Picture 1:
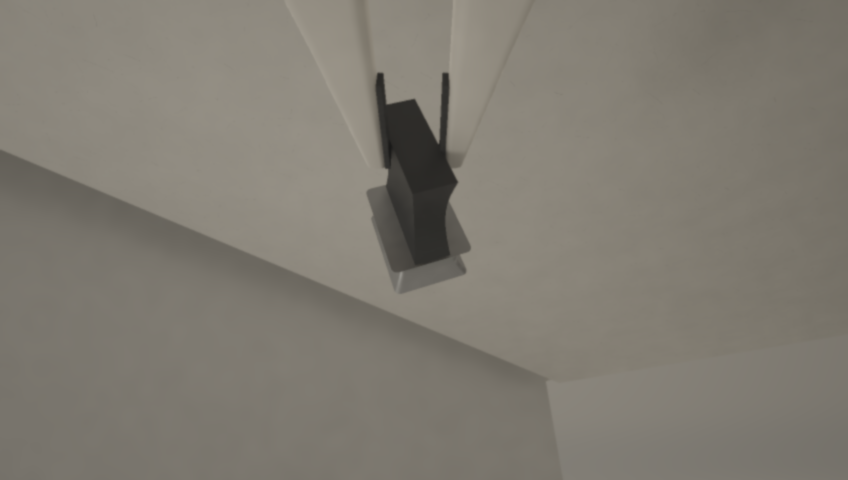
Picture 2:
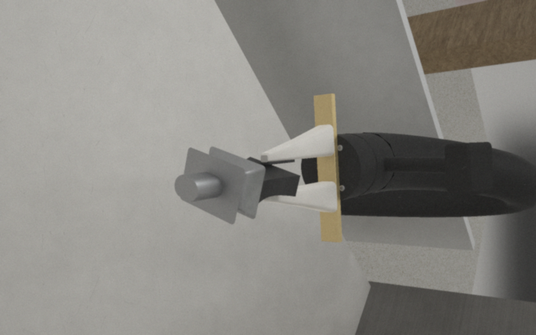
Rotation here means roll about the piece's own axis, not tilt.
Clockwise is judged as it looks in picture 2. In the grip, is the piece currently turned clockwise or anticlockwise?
Clockwise
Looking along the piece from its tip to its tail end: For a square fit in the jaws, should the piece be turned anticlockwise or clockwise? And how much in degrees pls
19° anticlockwise
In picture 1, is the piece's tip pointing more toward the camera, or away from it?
Away
